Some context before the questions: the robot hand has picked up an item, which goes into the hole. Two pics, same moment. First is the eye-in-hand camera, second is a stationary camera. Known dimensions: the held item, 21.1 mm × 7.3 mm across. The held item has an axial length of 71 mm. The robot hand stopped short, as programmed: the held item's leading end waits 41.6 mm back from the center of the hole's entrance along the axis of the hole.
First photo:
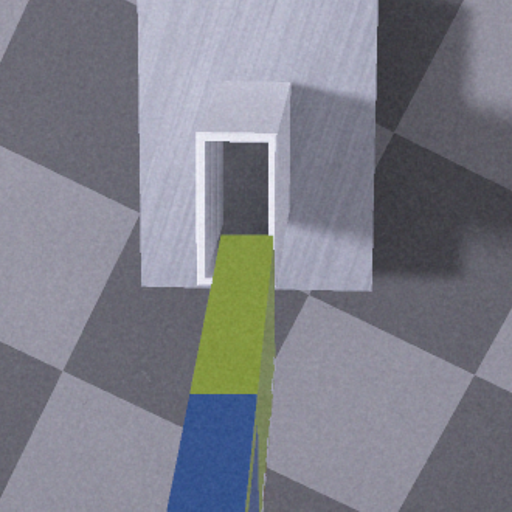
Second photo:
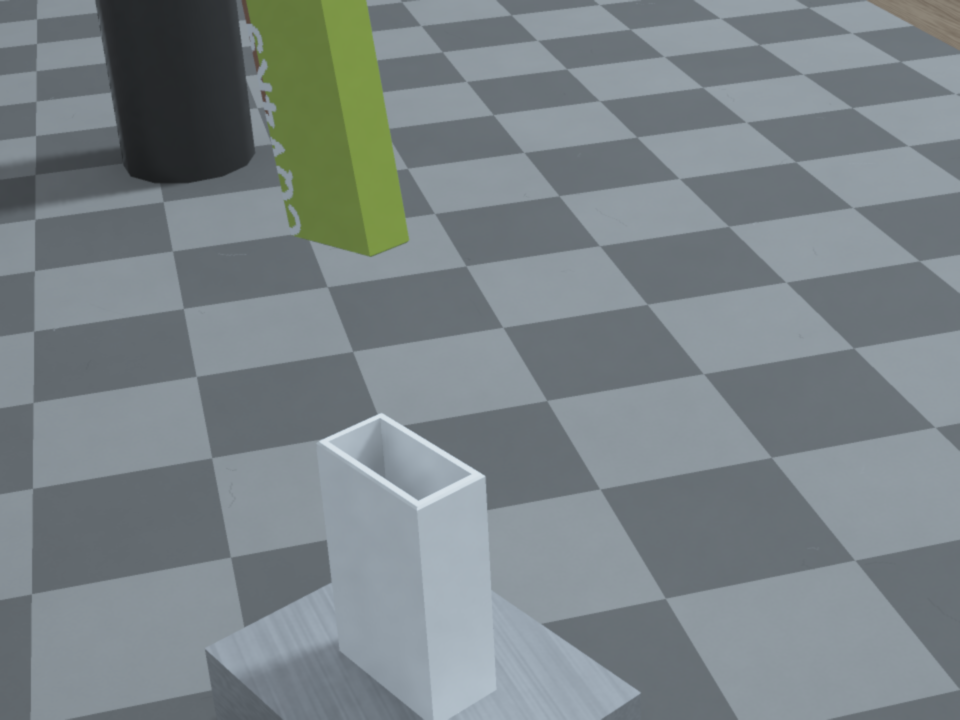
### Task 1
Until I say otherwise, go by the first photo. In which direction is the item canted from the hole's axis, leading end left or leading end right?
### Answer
left
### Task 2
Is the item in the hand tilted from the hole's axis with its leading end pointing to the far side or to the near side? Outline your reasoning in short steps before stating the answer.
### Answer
Leading end at x=248, y=301
30 mm back along its center line: x=231, y=434
If it were straight, that would be at x=226, y=400
The difference has a component of 33.4 px to the far side
At about 8.04 px/mm, that's 33.4 / 8.04 = 4.2 mm
Its back end leans asin(4.2 / 30) = 8° that way, so its leading end points to the near side
Answer: near side
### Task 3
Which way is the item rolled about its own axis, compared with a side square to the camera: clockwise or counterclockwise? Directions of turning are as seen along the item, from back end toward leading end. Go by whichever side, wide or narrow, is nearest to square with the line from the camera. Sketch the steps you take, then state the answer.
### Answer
Across its leading end, its midline runs from x=222, y=301 to x=274, y=302
Square to the camera, that would run from x=223, y=298 to x=274, y=305
So it's rolled about 8° counterclockwise
Answer: counterclockwise
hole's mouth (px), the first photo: x=236, y=210
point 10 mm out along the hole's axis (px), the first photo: x=230, y=229
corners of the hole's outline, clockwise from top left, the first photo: x=204, y=141, x=268, y=142, x=267, y=279, x=204, y=278
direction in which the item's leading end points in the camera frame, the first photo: [0.01, -0.31, 0.95]
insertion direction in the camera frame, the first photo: [0.02, -0.17, 0.99]
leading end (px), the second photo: x=349, y=239
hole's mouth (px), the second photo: x=398, y=457
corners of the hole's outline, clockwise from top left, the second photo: x=327, y=441, x=380, y=417, x=472, y=474, x=418, y=501
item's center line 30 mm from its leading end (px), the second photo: x=310, y=42
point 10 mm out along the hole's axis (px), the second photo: x=394, y=405
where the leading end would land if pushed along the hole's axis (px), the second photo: x=371, y=470
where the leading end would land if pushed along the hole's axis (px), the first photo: x=268, y=211
